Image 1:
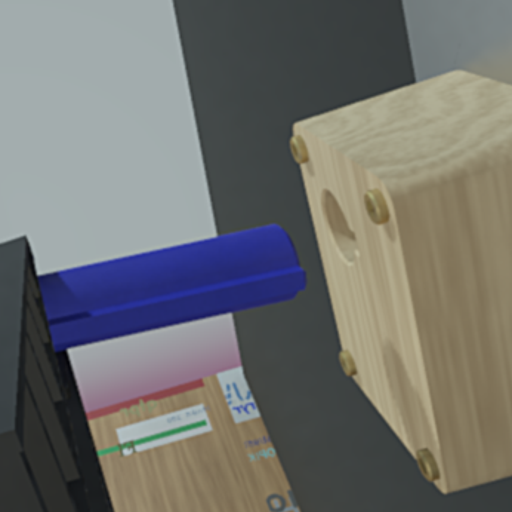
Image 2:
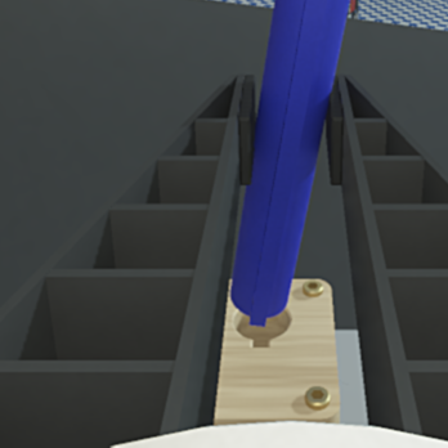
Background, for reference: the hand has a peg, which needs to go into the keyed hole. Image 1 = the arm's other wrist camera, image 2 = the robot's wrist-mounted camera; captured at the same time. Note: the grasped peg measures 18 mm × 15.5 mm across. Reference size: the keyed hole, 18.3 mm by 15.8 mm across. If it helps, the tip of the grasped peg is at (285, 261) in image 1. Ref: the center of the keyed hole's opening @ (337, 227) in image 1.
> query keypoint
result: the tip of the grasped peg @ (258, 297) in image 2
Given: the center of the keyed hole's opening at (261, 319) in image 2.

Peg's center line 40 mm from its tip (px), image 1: (93, 303)
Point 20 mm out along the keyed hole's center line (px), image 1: (243, 256)
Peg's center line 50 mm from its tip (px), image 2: (286, 141)
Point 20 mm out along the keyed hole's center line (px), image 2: (260, 259)
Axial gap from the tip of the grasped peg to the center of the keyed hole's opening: 13 mm
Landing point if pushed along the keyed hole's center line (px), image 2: (259, 338)
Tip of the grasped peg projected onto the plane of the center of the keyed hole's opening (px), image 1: (351, 241)
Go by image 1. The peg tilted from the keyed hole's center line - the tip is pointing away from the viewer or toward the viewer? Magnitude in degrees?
Away, 10.0°
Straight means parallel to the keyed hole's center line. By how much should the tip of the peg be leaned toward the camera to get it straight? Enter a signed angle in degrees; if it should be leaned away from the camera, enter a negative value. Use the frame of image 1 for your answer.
10.0°
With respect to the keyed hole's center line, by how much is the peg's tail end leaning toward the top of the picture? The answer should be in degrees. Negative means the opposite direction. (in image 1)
4.9
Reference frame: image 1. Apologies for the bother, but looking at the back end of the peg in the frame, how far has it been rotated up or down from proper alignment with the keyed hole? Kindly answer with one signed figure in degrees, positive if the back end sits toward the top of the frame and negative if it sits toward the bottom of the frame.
+4.9°
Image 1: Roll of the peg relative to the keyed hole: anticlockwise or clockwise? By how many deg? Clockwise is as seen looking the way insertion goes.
0.0°
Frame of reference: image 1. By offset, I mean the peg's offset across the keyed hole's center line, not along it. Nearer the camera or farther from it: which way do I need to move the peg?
Farther from it.
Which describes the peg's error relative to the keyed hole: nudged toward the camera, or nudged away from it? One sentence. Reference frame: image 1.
It's nudged toward the camera.
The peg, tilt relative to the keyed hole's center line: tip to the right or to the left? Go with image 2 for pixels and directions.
Left
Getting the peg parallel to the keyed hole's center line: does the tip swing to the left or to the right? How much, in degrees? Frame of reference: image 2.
Right, 8.3°
